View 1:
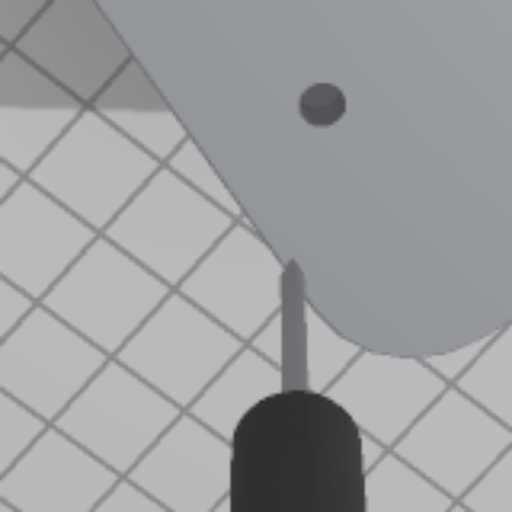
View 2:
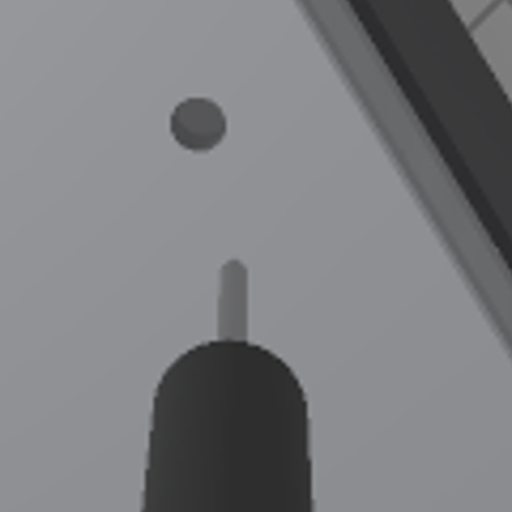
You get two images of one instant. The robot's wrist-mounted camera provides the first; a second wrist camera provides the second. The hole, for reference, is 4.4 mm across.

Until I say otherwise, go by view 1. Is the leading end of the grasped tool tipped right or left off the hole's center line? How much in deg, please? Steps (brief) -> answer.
Leading end at (292, 259)
20 mm back along its center line: (295, 407)
If it were straight, that would be at (317, 403)
The difference has a component of 21.9 px left
At about 14.89 px/mm, that's 21.9 / 14.89 = 1.5 mm
Its tail end leans asin(1.5 / 20) = 4° that way, so its leading end points right
Answer: 4° right
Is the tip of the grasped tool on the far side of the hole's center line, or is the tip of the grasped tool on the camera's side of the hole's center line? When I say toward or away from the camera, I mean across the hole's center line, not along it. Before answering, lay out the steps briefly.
View 1: leading end at (292, 259), hole at (322, 104)
View 2: leading end at (234, 259), hole at (198, 124)
Let g be the gap along the axis, d the offset away from view 1's camera, and s the offset to the right in view 1
s ≈ -5.1 mm
In view 1 it looks 10.8 mm out along the axis: 0.41 g + 0.91 d + 0.03 s = 10.8
In view 2 it looks 7.5 mm out along the axis: 0.3 g - 0.84 d + 0.44 s = 7.5
Solving: g = 29.3 mm, d = -1.1 mm
Answer: Camera's side
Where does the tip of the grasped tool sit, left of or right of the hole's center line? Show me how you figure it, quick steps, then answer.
Leading end at (292, 259), hole at (322, 104)
Gap along the axis ≈ 28.9 mm
Pushed straight in, it lands at (265, 105)
Its miss has a component of 55.8 px left
Scale that way ≈ 11.0 px/mm
Offset = 55.8 / 11.0 = 5.1 mm
Answer: Left
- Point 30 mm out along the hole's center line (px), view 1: (361, 265)
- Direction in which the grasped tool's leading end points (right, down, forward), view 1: [0.00, -0.25, 0.97]
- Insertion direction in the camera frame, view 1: [-0.07, -0.23, 0.97]
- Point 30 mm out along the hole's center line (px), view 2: (153, 258)
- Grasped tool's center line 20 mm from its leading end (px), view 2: (231, 380)
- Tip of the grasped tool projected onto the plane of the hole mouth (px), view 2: (265, 130)
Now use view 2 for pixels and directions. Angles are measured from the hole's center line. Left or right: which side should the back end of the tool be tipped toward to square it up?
Left
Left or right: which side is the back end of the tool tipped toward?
Right
